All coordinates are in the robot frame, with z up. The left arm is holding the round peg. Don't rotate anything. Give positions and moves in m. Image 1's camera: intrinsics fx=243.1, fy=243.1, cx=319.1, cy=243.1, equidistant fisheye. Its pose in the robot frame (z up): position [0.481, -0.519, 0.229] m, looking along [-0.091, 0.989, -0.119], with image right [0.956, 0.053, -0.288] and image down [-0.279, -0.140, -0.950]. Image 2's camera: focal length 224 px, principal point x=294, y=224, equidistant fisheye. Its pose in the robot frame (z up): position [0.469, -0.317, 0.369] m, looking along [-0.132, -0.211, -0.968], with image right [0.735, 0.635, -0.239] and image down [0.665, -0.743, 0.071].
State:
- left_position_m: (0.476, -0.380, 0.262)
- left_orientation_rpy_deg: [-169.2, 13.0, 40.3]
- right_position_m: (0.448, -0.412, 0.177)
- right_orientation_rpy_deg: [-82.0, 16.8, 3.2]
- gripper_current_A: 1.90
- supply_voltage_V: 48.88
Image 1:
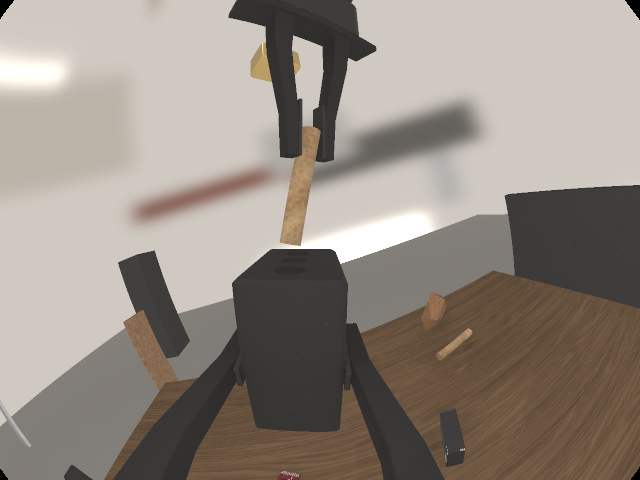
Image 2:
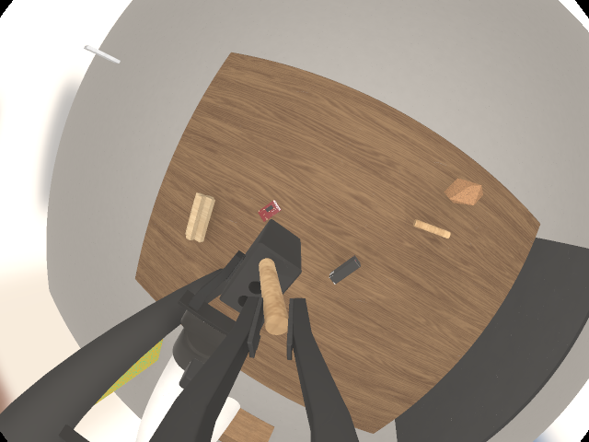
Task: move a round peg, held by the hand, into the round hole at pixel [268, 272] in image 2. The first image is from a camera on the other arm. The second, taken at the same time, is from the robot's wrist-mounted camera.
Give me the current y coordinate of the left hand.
-0.380
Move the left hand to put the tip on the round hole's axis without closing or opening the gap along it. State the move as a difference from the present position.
(0.005, -0.006, -0.001)
